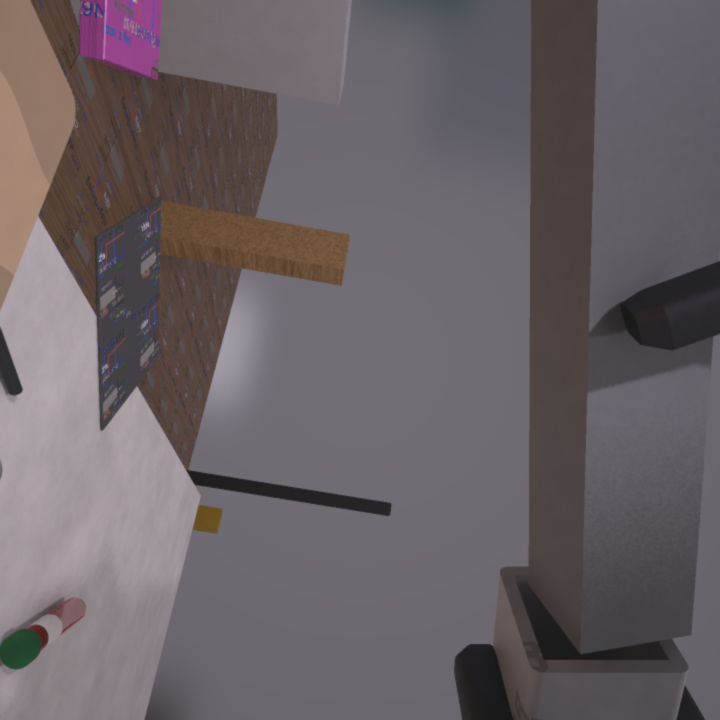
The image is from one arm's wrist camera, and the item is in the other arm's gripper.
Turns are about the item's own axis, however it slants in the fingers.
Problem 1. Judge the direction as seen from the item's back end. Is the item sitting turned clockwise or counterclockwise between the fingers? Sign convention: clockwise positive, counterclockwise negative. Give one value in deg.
-9.9
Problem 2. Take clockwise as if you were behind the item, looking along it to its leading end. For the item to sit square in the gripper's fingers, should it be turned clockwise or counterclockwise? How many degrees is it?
Clockwise, 9.9 degrees
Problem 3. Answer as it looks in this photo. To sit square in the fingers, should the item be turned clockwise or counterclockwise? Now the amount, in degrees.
Clockwise, 9.9 degrees
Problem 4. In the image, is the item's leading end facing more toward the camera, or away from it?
Away
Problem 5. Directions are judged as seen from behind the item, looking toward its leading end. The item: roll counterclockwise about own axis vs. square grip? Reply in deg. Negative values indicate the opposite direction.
+9.9
